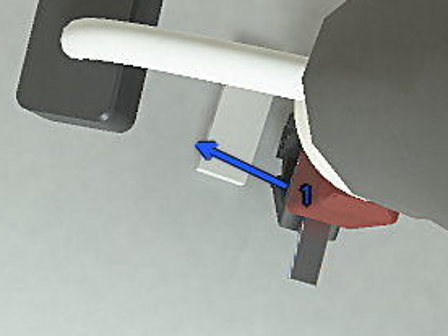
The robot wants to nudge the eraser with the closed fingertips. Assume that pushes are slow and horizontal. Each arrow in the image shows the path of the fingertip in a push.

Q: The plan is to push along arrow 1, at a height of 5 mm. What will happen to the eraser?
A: It slides, and turns clockwise by about 55° (seen from above).
